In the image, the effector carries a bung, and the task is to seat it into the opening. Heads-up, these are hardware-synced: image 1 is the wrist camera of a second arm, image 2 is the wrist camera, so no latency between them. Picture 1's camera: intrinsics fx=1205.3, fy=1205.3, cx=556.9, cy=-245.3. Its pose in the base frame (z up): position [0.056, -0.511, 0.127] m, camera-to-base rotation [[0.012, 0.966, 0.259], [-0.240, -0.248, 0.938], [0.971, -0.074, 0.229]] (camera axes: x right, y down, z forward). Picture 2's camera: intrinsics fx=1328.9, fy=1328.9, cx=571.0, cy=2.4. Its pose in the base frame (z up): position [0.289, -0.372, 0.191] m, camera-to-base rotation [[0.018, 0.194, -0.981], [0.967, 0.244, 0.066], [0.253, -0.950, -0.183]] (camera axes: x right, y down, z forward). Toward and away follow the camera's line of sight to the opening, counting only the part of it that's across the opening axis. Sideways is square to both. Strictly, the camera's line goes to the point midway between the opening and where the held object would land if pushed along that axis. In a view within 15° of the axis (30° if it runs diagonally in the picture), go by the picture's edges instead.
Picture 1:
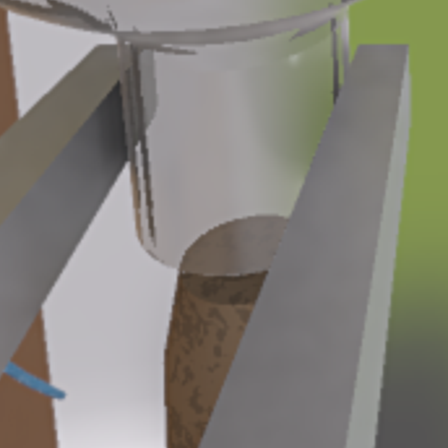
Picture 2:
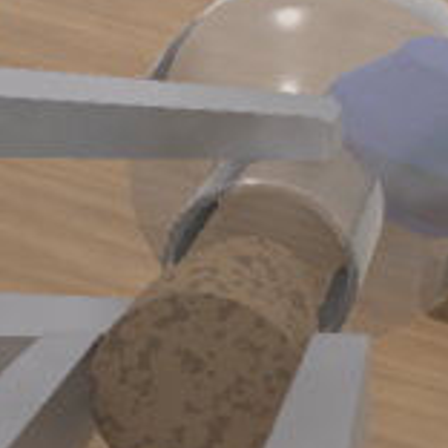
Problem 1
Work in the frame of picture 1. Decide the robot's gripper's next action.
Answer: It's lined up and straight, so guide it straight in.
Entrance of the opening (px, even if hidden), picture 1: (248, 206)
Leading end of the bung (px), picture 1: (250, 257)
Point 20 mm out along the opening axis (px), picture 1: (260, 358)
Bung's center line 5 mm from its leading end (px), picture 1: (253, 295)
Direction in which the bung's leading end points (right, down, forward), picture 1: [0.00, -0.97, -0.26]
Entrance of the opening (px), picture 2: (260, 274)
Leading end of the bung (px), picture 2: (248, 298)
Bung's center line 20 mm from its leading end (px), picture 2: (204, 383)
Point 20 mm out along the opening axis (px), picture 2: (219, 351)
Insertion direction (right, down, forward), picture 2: [-0.02, -0.21, 0.98]
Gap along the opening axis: 7 mm
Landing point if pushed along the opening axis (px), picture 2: (260, 275)
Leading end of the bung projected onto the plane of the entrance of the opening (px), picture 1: (246, 206)
